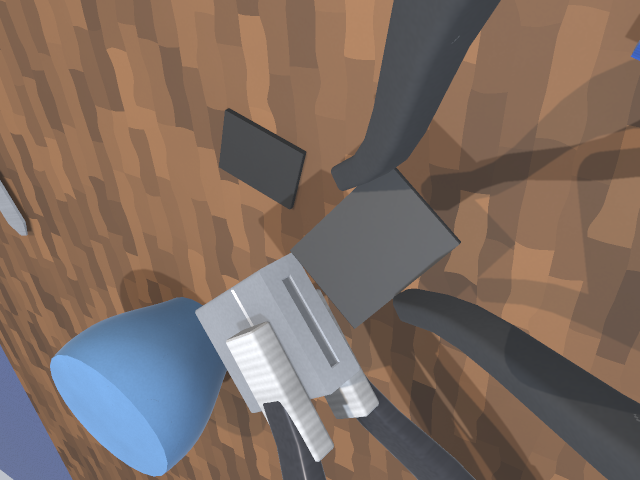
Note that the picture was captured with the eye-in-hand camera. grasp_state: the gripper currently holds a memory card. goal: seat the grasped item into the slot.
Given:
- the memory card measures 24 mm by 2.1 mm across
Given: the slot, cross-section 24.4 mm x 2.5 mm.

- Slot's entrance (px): (310, 321)
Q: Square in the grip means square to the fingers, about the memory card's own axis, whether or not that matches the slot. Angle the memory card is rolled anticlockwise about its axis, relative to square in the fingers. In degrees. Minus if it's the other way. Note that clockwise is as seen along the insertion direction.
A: -6
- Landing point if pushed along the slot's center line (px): (303, 298)
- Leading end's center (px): (323, 288)
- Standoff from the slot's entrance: 8 mm
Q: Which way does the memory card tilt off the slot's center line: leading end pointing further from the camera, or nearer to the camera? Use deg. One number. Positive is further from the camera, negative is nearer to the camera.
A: -23
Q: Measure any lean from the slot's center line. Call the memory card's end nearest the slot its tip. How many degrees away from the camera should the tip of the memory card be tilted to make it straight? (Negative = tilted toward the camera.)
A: 23°
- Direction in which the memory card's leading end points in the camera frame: [-0.68, 0.63, 0.39]
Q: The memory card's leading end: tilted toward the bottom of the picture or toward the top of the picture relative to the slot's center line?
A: Down
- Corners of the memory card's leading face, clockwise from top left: (289, 250), (293, 249), (356, 326), (354, 329)
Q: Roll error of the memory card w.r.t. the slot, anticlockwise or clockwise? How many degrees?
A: 1 degree anticlockwise
